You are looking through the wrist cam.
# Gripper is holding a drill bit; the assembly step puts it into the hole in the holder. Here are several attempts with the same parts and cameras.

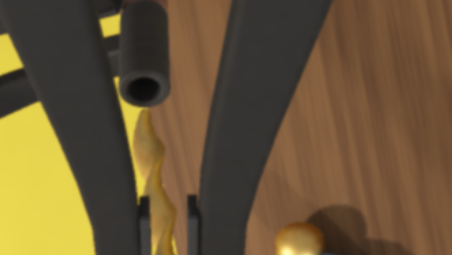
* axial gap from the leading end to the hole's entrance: 3.0 mm

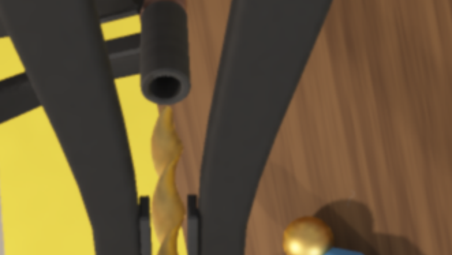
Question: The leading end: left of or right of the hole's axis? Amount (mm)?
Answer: 0.0 mm
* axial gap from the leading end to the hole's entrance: 7.0 mm
